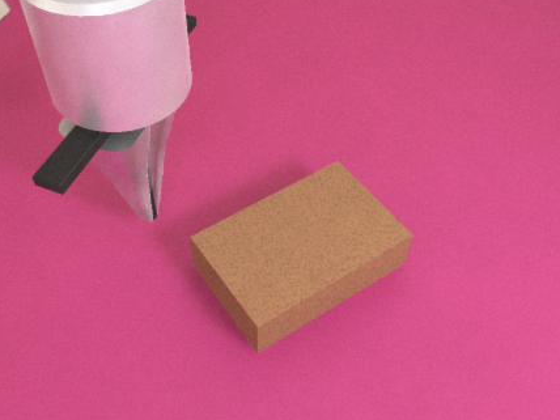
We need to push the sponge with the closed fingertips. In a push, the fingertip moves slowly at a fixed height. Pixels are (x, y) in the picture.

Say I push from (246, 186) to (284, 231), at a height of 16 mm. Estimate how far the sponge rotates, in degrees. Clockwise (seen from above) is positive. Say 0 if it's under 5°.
0
